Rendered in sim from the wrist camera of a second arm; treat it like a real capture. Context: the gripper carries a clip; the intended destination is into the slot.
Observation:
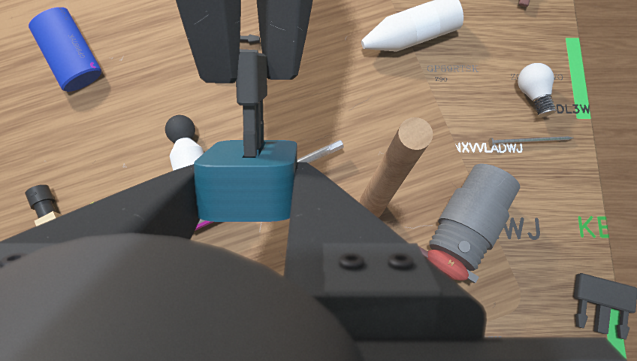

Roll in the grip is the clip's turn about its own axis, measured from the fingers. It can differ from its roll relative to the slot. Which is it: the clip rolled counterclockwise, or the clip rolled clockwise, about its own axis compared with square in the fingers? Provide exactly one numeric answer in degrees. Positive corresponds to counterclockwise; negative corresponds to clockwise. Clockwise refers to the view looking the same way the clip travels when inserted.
+30
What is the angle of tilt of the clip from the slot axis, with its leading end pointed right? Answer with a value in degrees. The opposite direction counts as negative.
0
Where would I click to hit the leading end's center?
[254, 148]
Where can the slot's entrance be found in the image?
[255, 149]
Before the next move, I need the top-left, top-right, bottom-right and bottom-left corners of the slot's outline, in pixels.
[253, 141], [266, 141], [257, 158], [241, 158]
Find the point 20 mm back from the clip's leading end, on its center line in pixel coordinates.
[253, 92]
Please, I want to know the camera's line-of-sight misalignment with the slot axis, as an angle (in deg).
80
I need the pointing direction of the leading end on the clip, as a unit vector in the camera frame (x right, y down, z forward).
[0.00, 0.97, 0.24]
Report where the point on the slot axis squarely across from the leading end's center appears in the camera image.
[255, 148]
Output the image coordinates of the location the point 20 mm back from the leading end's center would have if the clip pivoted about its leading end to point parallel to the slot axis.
[253, 92]
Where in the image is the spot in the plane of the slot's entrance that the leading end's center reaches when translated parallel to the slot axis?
[254, 149]
